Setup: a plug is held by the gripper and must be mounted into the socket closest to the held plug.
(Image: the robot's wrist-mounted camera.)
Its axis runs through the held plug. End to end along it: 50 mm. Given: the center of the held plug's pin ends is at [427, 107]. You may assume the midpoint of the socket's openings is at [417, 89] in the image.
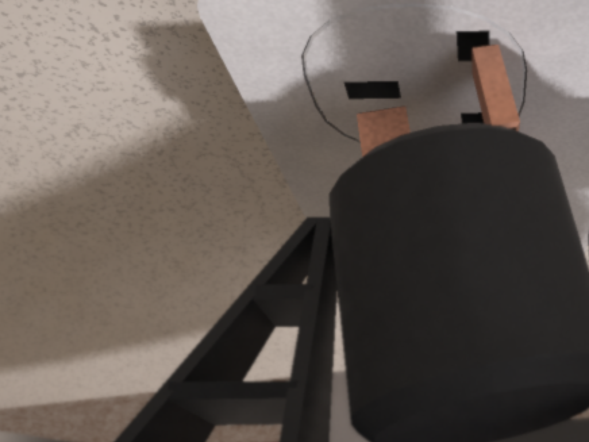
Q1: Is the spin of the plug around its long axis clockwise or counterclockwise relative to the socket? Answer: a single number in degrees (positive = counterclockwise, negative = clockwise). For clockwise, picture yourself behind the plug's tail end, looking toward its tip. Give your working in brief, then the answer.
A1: Across its tip, its midline runs from [357, 118] to [494, 96]
Matched to the socket, that would run from [358, 119] to [494, 95]
So it's rolled about 1° clockwise
Answer: -1
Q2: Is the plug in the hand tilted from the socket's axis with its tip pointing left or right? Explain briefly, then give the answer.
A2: Tip at [427, 107]
50 mm back along its center line: [489, 420]
If it were straight, that would be at [418, 428]
The difference has a component of 69.7 px right
At about 7.74 px/mm, that's 69.7 / 7.74 = 9.0 mm
Its tail end leans asin(9.0 / 50) = 10° that way, so its tip points left
Answer: left
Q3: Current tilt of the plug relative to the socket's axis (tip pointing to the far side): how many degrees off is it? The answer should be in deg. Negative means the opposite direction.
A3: +1
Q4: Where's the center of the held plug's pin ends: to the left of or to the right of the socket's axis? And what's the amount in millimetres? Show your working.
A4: Tip at [427, 107], socket at [417, 89]
Gap along the axis ≈ 3.3 mm
Pushed straight in, it lands at [427, 91]
Its miss has a component of 9.9 px right
Scale that way ≈ 5.96 px/mm
Offset = 9.9 / 5.96 = 1.7 mm
Answer: right, 1.7 mm
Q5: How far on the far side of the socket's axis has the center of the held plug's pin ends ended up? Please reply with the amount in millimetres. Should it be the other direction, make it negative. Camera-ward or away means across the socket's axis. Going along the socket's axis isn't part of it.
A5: +0.5
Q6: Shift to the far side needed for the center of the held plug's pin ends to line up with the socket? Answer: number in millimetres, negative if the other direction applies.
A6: -0.5
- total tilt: 10 degrees
